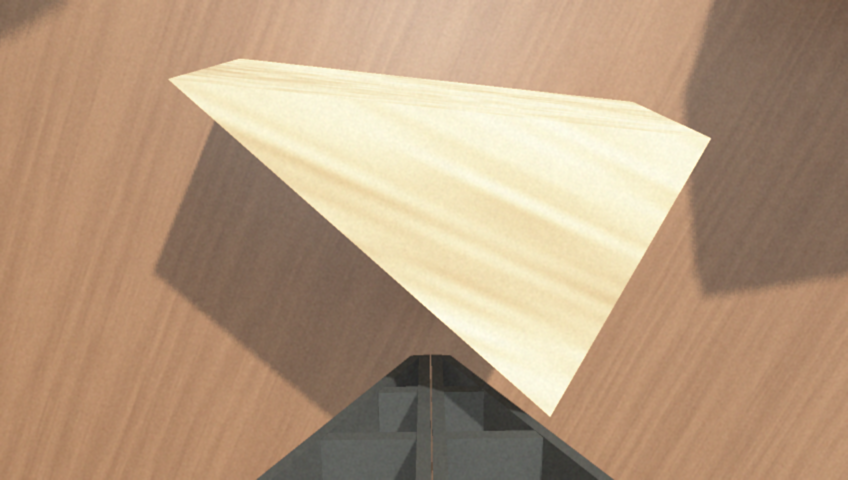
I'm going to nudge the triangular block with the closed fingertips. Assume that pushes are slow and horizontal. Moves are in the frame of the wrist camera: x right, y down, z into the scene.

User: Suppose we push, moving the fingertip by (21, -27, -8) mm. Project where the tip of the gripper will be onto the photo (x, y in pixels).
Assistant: (564, 209)

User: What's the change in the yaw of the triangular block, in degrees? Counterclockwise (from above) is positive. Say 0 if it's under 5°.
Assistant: 47
